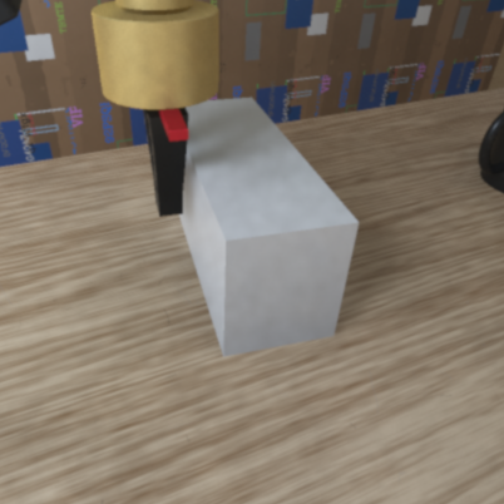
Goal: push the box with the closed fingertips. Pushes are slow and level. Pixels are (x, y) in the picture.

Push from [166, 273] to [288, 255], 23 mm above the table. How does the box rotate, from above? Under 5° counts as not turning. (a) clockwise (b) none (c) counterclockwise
c
